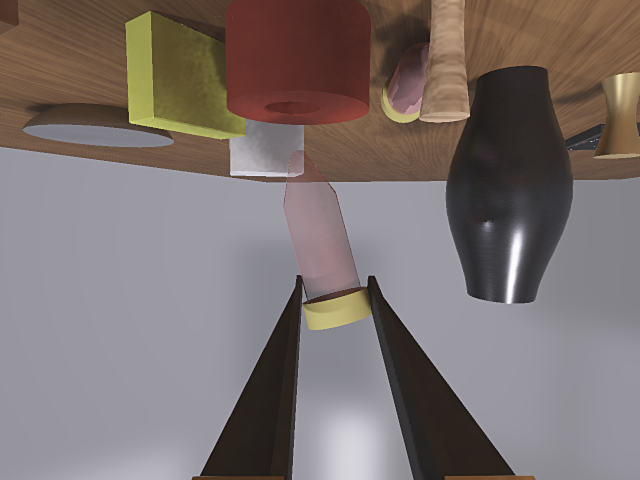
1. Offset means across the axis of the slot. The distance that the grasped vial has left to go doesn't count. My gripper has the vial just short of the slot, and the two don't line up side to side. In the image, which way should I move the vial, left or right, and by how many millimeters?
Left, 1.9 mm
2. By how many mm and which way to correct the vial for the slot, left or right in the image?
1.9 mm left
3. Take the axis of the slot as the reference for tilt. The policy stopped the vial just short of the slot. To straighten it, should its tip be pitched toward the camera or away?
Its tip should be pitched toward the camera.
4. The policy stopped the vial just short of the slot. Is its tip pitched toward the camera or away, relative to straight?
Its tip is pitched away from the camera.
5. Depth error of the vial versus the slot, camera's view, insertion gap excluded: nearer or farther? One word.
nearer
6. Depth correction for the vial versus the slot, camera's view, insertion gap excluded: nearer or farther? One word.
farther
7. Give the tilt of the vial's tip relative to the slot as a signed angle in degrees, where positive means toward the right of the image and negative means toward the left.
-14.4°
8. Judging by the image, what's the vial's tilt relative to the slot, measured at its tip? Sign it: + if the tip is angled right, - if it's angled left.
-14.4°
